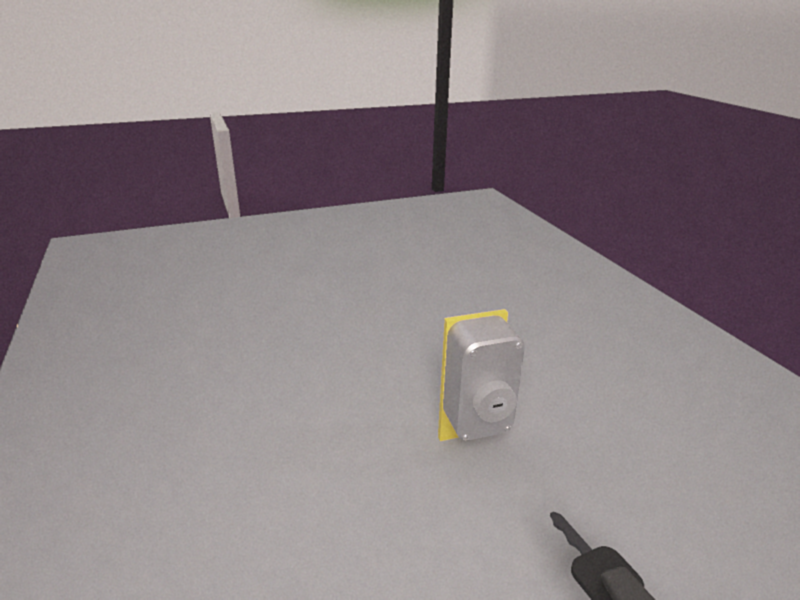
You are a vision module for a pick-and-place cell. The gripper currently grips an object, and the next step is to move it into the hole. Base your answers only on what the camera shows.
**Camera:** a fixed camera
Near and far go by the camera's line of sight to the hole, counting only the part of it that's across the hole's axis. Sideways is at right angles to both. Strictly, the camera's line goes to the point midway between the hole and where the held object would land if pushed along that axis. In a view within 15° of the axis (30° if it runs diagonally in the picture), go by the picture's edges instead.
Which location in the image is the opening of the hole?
(497, 405)
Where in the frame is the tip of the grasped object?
(551, 513)
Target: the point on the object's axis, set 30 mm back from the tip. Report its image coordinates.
(594, 563)
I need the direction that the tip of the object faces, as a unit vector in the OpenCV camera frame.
[-0.43, -0.45, 0.78]
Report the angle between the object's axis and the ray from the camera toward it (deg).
63 degrees
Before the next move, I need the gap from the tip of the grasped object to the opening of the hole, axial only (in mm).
82.4 mm
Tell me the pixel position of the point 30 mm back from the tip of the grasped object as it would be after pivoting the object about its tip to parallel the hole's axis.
(586, 566)
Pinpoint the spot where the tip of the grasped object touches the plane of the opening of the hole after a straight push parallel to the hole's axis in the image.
(482, 408)
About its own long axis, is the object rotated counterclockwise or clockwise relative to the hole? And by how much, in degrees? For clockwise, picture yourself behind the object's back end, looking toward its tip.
Hard to tell from this view: somewhere between 14 degrees clockwise and 18 degrees counterclockwise. A closer look or another angle would help.
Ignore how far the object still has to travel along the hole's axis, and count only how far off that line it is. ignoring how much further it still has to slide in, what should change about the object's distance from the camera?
make it farther
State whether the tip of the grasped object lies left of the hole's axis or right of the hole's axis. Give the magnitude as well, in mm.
Left, 8.6 mm
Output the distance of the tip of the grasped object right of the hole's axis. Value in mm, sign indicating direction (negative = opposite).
-8.6
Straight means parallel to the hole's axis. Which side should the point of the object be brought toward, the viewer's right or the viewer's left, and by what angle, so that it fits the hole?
The viewer's right, 8°
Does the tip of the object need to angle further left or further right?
Further right
